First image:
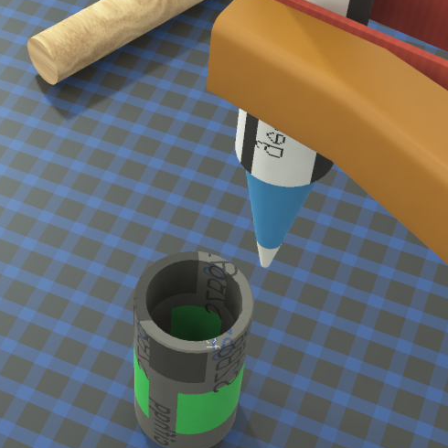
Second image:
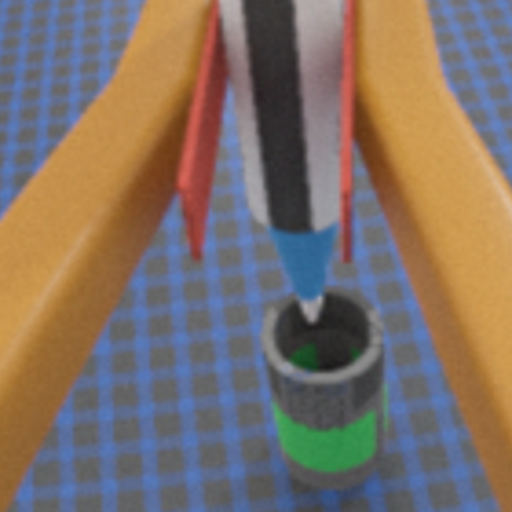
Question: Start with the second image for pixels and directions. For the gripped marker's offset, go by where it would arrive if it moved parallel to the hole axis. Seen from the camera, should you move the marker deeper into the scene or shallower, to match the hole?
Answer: Deeper
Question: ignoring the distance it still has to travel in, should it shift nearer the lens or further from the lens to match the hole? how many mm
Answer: further from the lens, 15 mm
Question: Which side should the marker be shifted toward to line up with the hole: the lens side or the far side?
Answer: the far side
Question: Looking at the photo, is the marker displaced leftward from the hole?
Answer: Yes
